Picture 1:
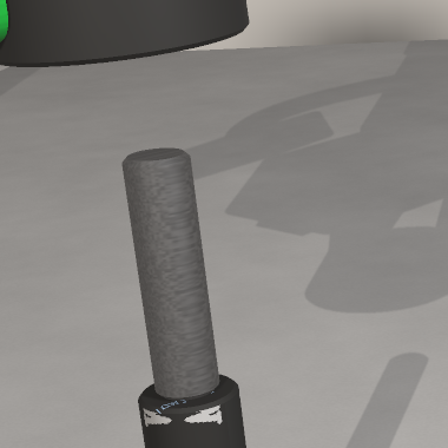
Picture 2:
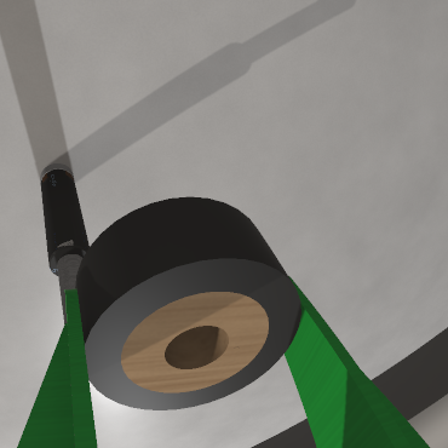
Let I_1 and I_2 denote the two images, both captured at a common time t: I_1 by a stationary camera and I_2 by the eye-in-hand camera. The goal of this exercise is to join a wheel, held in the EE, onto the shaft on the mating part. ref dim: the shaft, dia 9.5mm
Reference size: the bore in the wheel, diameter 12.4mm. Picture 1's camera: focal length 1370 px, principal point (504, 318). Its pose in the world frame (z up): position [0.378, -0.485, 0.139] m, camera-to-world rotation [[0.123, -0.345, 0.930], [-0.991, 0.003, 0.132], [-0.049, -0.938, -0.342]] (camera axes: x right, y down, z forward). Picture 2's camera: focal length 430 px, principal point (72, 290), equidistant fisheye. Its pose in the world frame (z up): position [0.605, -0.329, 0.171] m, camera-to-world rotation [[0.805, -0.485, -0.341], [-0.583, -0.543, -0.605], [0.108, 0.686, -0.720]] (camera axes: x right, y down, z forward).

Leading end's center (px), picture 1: (120, 41)
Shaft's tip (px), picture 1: (155, 154)
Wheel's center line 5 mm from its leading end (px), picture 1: (114, 10)
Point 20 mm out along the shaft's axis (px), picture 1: (135, 10)
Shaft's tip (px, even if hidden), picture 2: (84, 346)
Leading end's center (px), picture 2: (173, 280)
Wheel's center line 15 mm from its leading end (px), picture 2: (191, 332)
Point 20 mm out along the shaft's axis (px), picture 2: (94, 407)
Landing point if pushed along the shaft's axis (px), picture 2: (160, 248)
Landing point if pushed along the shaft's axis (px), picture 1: (130, 109)
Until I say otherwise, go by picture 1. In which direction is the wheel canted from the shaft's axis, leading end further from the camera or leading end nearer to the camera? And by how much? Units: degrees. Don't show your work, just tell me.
0°
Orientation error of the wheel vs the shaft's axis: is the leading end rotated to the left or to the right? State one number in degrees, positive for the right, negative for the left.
2
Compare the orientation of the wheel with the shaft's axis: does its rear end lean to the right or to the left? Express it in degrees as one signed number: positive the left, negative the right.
2
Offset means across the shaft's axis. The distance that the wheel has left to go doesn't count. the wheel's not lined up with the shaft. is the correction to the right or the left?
to the right
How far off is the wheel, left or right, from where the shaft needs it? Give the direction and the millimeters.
2.8 mm left
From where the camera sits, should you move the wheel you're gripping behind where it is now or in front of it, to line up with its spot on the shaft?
In front
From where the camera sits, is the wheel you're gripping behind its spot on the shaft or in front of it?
Behind
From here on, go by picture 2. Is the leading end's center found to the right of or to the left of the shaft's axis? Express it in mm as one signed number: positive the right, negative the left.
24.8
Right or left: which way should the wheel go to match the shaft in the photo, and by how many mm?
Left, 24.8 mm
